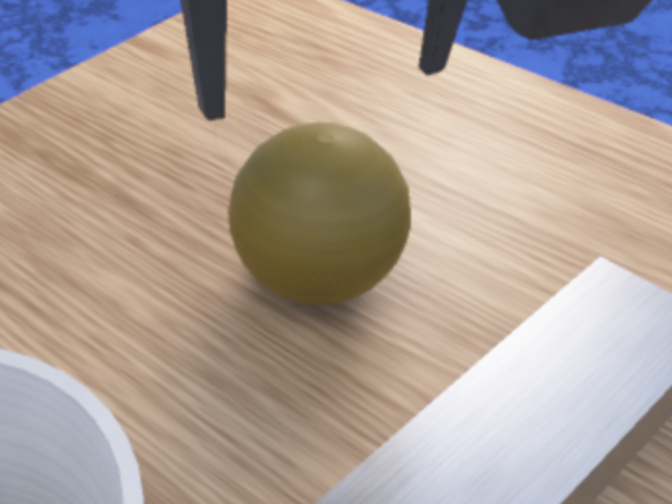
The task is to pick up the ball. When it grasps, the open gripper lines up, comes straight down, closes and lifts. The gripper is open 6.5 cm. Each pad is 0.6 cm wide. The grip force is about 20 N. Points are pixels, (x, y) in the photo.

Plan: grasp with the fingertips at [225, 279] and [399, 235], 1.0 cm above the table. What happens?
It's held firmly, and lifts cleanly.
